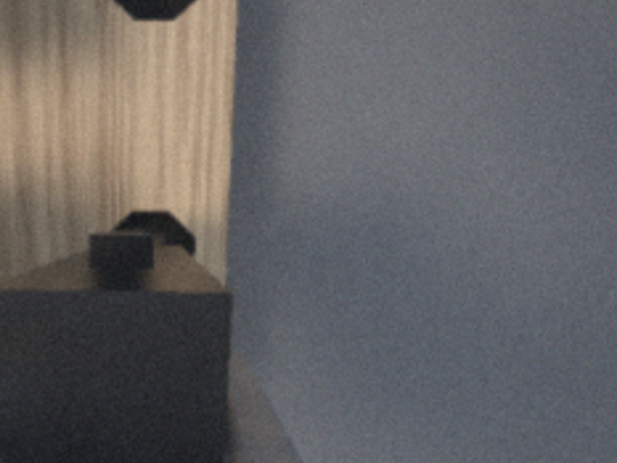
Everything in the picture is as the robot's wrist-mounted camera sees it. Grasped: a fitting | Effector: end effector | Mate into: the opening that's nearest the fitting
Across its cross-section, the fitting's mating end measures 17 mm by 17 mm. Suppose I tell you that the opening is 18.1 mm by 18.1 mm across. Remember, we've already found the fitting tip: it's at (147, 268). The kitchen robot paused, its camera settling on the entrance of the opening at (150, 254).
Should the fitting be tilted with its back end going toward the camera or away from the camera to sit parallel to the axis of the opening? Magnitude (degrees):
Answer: 0 degrees

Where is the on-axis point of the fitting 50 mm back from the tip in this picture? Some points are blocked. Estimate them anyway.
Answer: (122, 382)

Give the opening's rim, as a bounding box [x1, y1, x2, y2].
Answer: [107, 212, 193, 294]

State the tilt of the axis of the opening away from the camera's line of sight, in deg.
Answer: 16 degrees

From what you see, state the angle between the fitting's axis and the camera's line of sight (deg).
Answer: 17 degrees

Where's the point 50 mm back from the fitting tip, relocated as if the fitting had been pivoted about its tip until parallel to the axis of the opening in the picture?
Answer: (122, 382)

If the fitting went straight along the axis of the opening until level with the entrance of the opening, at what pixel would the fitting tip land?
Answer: (150, 254)
